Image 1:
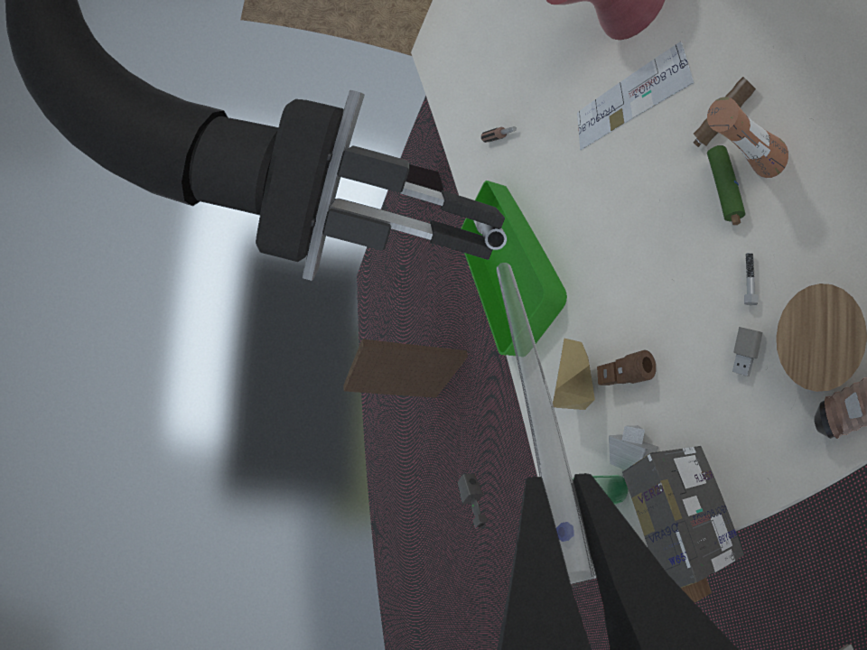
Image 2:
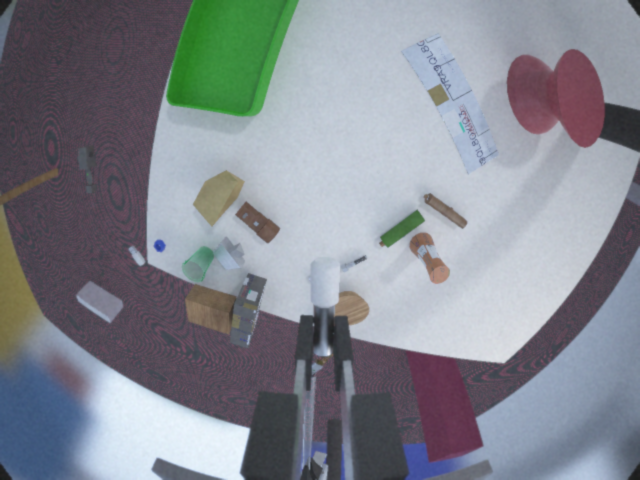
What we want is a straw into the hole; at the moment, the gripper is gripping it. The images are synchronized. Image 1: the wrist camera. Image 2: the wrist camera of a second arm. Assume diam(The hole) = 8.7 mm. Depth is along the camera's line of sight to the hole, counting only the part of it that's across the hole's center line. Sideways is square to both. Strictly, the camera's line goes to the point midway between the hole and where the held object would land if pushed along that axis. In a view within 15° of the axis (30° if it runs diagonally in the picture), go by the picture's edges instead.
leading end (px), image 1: (504, 269)
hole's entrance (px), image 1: (495, 239)
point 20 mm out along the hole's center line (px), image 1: (501, 251)
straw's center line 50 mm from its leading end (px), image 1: (517, 319)
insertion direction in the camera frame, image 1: [0.00, -0.46, 0.89]
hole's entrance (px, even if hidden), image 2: (322, 350)
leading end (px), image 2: (310, 374)
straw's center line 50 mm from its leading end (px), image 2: (308, 419)
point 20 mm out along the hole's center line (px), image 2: (322, 374)
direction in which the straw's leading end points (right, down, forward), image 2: [0.05, -0.98, -0.19]
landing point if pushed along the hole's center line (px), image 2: (310, 346)
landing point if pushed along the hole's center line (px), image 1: (497, 254)
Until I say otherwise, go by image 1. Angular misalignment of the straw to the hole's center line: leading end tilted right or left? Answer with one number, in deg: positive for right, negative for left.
3
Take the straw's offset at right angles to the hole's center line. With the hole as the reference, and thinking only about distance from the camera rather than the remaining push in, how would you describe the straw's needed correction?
Closer to the camera
